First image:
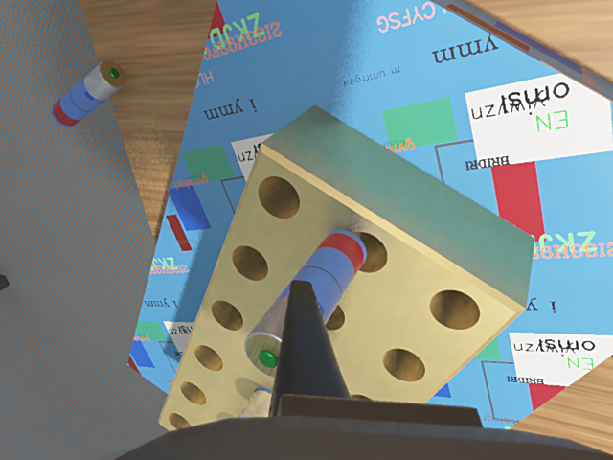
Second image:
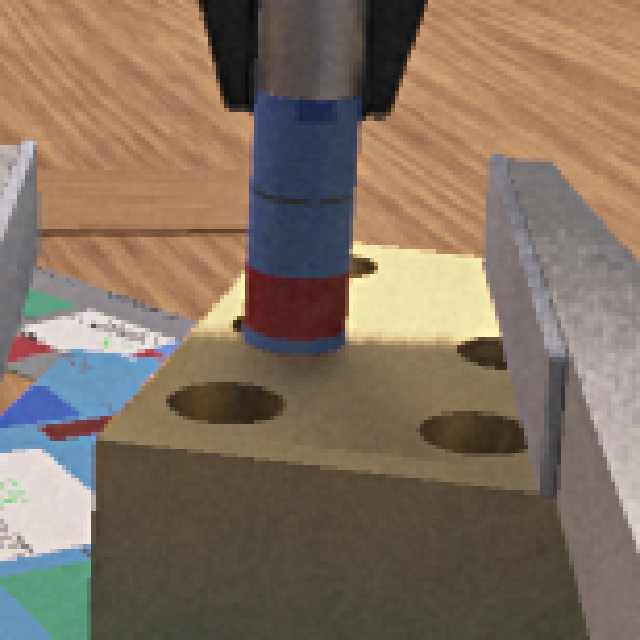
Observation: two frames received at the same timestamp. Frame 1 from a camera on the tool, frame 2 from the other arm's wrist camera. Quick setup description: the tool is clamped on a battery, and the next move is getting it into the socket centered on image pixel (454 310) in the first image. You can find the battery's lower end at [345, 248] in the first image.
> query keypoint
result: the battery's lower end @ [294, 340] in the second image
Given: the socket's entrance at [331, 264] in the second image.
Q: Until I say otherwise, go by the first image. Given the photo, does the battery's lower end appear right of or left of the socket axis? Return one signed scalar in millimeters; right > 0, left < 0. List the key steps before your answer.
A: Leading end at [345, 248], socket at [454, 310]
Gap along the axis ≈ 0.1 mm
Pushed straight in, it lands at [345, 248]
Its miss has a component of 125.0 px left
Scale that way ≈ 3.31 px/mm
Offset = 125.0 / 3.31 = 37.8 mm
Final answer: -37.8

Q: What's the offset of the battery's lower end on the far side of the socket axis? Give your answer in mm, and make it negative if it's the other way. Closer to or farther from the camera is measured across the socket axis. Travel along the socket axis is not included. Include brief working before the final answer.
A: The first image: leading end at [345, 248], socket at [454, 310]
The second image: leading end at [294, 340], socket at [331, 264]
Let g be the gap along the axis, d the offset away from the first image's camera, and s the offset to the right in the first image
s ≈ -37.7 mm
In the first image it looks -7.4 mm out along the axis: 0.63 g + 0.76 d + 0.15 s = -7.4
In the second image it looks -10.7 mm out along the axis: 0.96 g - 0.01 d + 0.29 s = -10.7
Solving: g = 0.2 mm, d = -2.5 mm
Final answer: -2.5

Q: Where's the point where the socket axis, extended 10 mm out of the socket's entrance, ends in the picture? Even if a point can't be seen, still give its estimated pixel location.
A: [447, 331]

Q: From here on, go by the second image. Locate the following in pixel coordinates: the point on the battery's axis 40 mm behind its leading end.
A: [310, 55]

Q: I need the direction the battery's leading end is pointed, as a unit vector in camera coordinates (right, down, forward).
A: [-0.08, 0.96, 0.26]

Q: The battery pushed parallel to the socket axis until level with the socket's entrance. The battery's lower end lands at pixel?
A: [294, 341]
